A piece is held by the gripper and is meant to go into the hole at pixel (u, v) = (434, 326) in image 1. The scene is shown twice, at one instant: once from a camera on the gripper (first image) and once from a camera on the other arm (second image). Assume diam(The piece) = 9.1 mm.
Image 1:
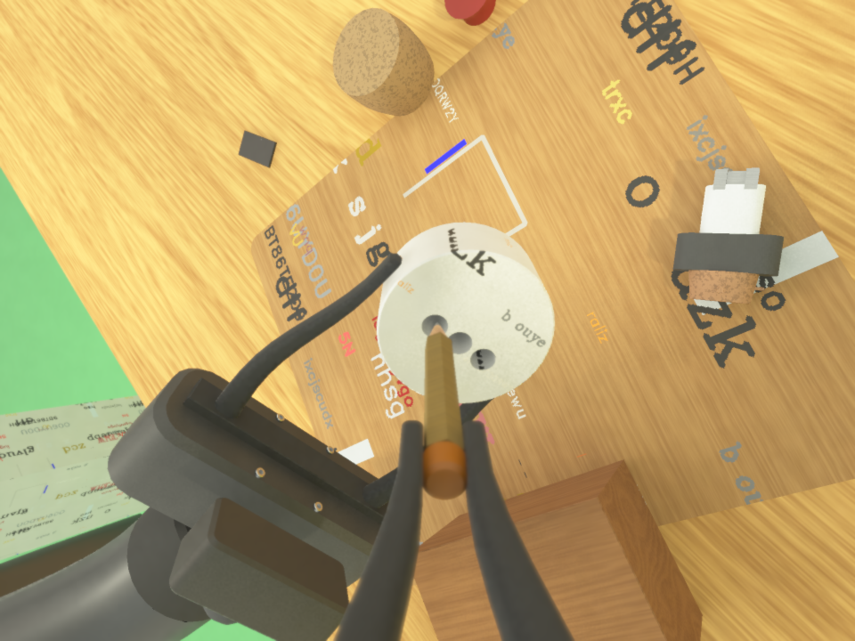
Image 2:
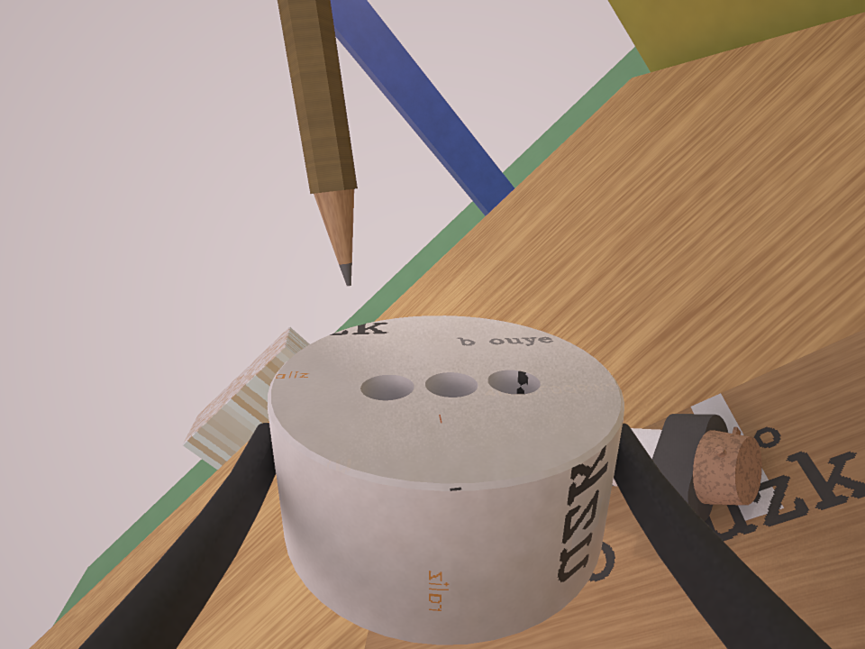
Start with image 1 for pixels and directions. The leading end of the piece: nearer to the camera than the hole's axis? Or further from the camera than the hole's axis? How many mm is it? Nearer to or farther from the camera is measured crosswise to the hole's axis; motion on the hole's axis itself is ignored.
nearer, 11.7 mm
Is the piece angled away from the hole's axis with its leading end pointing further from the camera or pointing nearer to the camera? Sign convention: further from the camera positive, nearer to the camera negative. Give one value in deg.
9
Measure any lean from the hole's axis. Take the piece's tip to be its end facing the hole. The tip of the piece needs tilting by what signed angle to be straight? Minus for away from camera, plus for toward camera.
+9°
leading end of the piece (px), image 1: [437, 323]
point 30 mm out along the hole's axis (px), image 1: [437, 369]
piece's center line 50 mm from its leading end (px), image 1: [440, 393]
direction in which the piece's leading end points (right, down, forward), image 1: [0.00, -0.35, 0.94]
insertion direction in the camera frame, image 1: [-0.01, -0.49, 0.87]
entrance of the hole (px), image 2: [387, 386]
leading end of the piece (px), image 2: [348, 285]
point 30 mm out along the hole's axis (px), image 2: [383, 237]
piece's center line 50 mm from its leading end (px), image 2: [304, 6]
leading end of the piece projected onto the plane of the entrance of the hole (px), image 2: [353, 367]
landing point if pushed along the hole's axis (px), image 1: [435, 300]
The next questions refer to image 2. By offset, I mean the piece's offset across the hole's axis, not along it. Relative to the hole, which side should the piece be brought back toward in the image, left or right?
Right
